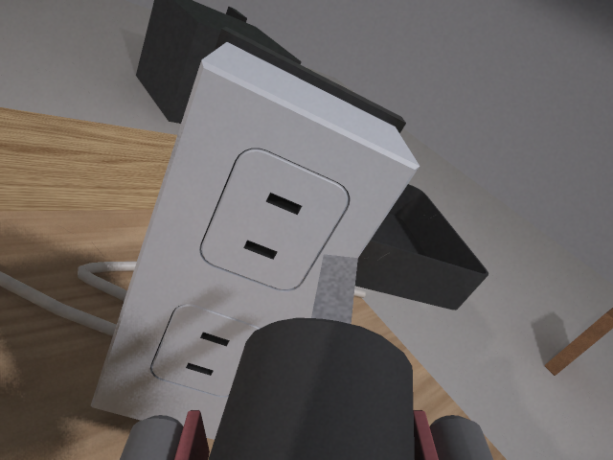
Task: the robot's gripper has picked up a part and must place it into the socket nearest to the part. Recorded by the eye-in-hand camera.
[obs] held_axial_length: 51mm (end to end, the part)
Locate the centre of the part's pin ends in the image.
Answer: (339, 279)
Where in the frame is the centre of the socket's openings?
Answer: (271, 227)
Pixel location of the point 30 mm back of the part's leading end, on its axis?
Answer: (315, 441)
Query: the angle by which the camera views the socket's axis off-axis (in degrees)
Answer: 31°
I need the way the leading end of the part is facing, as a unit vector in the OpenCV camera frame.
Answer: [0.17, -0.67, 0.72]
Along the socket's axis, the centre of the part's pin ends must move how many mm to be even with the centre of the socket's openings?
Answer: 11.2 mm
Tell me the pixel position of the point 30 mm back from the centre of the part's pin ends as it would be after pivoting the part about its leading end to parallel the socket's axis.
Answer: (355, 422)
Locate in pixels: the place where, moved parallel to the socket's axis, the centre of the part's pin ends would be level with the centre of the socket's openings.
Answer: (335, 247)
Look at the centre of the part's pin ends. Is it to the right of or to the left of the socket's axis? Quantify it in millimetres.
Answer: right, 13.9 mm
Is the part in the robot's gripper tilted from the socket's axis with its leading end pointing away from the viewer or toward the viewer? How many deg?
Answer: toward, 12°
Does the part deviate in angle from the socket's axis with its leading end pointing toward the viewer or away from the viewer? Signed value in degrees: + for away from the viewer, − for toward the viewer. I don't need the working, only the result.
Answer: -12
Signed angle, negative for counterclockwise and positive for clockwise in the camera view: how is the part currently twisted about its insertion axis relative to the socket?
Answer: -26°
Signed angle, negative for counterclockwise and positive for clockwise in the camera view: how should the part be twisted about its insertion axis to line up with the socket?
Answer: 26°
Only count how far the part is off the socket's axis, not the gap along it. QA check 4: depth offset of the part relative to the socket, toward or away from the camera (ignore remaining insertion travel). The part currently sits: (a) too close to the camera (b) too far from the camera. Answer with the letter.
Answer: b
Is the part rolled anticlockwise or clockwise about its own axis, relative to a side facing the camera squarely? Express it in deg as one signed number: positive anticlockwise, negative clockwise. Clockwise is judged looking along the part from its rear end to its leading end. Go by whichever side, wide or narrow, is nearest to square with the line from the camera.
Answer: 3
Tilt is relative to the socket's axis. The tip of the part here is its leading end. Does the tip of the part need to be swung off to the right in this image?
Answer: No.
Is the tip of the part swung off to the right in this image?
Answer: Yes.
